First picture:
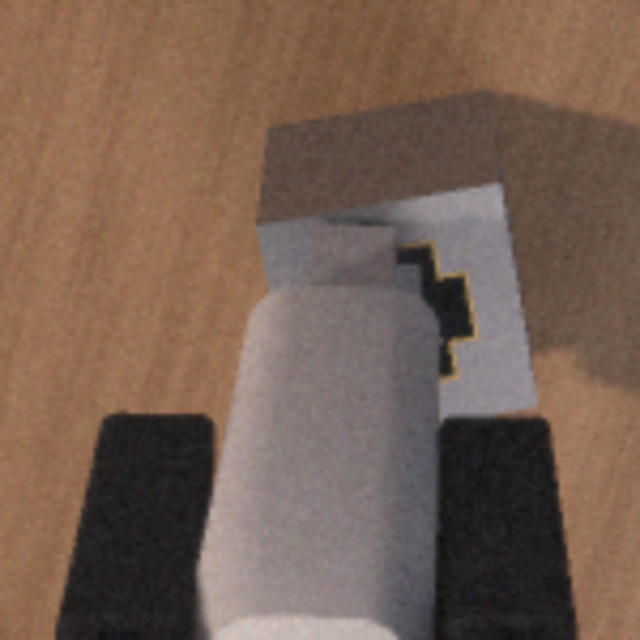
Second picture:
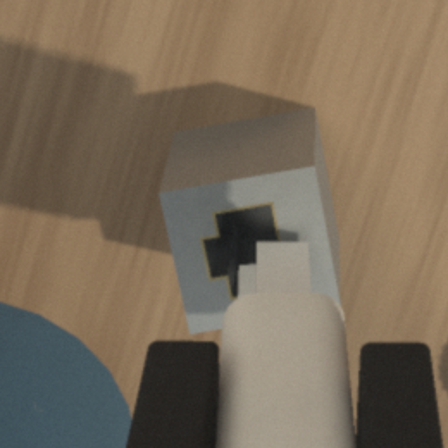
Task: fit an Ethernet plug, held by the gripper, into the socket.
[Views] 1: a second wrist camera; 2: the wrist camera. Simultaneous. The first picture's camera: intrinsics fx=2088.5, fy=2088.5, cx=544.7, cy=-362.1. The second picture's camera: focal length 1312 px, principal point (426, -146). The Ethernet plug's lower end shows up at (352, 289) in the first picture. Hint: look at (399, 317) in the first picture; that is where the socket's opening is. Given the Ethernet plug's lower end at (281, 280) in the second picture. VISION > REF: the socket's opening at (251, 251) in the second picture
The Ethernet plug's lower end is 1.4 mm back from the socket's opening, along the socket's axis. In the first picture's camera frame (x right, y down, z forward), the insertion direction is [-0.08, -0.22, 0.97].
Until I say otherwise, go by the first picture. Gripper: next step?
Tilt the Ethernet plug's tail end 2° right, pivoting on its tip. Twist it 12° counterclockwise, as seen from its tail end. Move the Ethernet plug 4 mm right and 3 mm to the far side. Then slide it straight in.
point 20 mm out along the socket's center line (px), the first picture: (401, 461)
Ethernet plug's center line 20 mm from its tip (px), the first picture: (337, 423)
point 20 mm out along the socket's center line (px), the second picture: (242, 341)
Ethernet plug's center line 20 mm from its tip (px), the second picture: (282, 378)
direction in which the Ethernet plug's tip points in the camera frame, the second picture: [-0.12, -0.26, 0.96]
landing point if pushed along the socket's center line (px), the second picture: (281, 274)
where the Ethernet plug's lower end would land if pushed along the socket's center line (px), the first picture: (352, 280)
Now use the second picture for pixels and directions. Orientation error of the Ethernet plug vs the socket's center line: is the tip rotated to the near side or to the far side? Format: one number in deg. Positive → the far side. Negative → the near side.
-2
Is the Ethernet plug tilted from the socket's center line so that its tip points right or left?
left
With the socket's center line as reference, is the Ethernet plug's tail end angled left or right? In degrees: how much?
2° right
